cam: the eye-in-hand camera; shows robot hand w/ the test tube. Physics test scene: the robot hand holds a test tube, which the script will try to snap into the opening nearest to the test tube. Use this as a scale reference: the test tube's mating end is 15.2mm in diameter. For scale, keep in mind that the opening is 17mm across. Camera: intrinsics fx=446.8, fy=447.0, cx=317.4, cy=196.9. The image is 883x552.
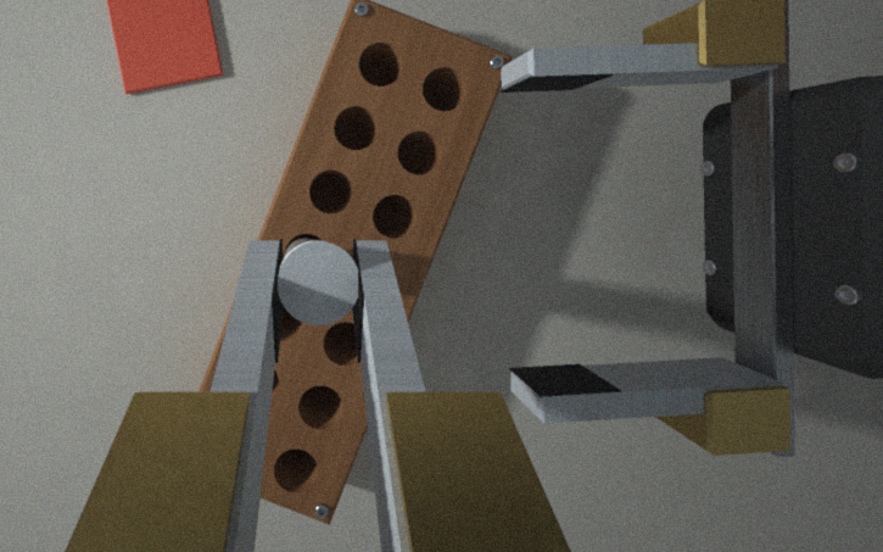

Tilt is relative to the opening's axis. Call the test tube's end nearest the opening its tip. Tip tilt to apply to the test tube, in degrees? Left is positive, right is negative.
-4°

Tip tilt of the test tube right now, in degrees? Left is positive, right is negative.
+4°

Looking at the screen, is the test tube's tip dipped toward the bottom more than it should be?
Yes

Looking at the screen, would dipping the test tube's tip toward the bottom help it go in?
No

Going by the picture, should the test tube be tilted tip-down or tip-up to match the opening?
tip-up
